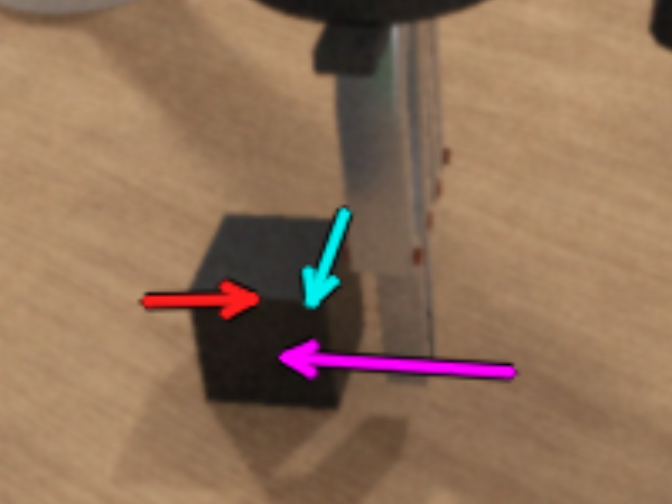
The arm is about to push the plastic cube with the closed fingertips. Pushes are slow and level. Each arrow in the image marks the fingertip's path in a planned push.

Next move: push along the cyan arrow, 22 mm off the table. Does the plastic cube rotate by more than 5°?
Yes.
